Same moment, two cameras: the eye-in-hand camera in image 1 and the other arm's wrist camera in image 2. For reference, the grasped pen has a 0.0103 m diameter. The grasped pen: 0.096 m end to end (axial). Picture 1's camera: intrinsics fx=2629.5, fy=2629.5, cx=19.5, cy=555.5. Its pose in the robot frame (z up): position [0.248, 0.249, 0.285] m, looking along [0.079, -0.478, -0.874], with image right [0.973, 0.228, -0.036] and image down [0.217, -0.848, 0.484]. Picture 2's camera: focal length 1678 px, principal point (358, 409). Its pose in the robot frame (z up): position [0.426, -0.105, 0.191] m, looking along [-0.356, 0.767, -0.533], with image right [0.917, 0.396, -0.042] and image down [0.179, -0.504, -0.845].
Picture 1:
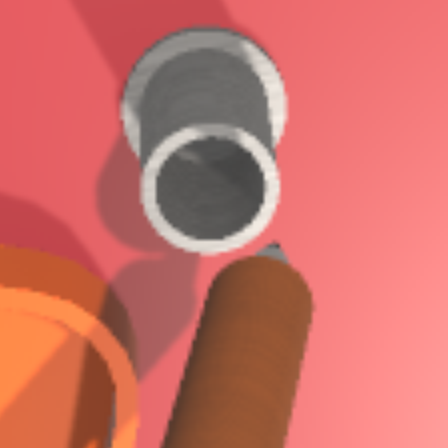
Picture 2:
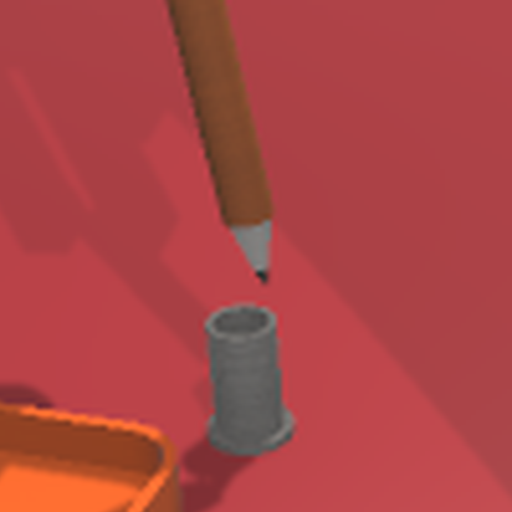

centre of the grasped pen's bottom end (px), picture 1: (274, 246)
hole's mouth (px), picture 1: (210, 189)
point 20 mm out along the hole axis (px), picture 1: (215, 263)
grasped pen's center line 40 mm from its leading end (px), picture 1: (229, 421)
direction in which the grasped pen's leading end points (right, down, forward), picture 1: [0.18, -0.48, 0.86]
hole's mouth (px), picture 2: (240, 322)
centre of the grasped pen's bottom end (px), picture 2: (265, 284)
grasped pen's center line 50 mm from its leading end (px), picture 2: (206, 42)
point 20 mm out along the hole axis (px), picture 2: (232, 232)
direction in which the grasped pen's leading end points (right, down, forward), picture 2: [0.19, 0.84, 0.51]
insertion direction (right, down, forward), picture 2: [0.04, 0.84, 0.53]
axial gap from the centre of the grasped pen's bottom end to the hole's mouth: 10 mm
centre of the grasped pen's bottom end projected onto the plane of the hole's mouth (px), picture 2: (268, 328)
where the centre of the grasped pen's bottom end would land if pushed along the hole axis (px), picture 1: (270, 209)
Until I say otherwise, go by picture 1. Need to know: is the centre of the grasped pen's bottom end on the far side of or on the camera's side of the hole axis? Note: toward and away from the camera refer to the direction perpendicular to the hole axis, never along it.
far side
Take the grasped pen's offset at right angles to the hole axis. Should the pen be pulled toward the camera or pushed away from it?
pulled
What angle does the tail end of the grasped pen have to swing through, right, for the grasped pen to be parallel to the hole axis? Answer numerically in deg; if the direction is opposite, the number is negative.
8
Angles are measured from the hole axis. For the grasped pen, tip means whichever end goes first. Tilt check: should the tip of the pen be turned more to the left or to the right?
left
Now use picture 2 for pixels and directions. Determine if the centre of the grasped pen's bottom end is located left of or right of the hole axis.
right
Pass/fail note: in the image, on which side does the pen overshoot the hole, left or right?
Right
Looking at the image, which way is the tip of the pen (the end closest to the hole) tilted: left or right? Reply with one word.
right
